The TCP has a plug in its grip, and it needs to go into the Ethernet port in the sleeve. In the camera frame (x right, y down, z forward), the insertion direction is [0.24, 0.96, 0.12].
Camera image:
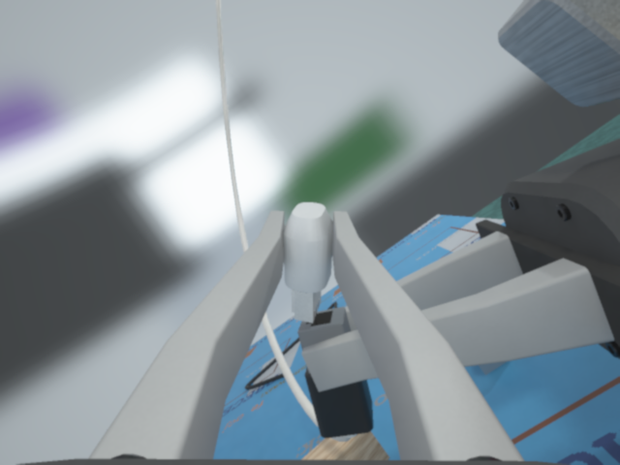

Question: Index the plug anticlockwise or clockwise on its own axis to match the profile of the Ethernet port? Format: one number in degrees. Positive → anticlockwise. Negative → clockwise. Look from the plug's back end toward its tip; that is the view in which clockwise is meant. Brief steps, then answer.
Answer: Across its tip, its midline runs from (296,308) to (319,313)
Matched to the Ethernet port, that would run from (296,310) to (320,311)
So it's rolled about 10° clockwise
=> +10
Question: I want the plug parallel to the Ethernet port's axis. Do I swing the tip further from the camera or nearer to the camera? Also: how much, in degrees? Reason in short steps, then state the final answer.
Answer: If it were straight, the plug would be seen about 72° from end-on
It's seen about 49° from end-on
Its back end leans 72 - 49 = 23° nearer to the camera, so its tip points further from the camera
=> Nearer, 23°
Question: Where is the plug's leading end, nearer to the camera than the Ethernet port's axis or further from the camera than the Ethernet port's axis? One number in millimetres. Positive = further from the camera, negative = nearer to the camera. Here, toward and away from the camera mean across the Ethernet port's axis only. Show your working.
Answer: Tip at (308,311), Ethernet port at (322,318)
Gap along the axis ≈ 4.1 mm
Pushed straight in, it lands at (310,321)
Its miss has a component of 0.3 px nearer to the camera
Scale that way ≈ 0.95 px/mm
Offset = 0.3 / 0.95 = 0.3 mm
=> -0.3
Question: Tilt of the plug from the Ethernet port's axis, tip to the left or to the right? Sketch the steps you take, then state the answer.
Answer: Tip at (308,311)
30 mm back along its center line: (308,240)
If it were straight, that would be at (287,231)
The difference has a component of 18.1 px to the right
At about 2.94 px/mm, that's 18.1 / 2.94 = 6.2 mm
Its back end leans asin(6.2 / 30) = 12° that way, so its tip points to the left
=> Left
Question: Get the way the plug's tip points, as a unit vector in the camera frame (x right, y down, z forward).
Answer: [-0.01, 0.87, 0.49]
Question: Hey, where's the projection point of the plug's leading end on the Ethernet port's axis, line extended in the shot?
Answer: (319,307)
